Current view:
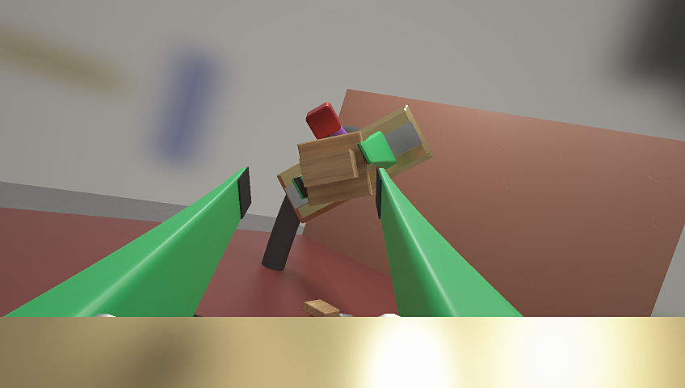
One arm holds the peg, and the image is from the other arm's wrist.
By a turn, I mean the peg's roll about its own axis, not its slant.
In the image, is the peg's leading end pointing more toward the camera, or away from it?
Toward

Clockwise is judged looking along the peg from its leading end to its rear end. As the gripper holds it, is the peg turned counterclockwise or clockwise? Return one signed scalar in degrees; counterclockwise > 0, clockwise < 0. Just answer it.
-16

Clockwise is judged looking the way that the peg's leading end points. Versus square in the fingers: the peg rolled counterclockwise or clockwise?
Counterclockwise
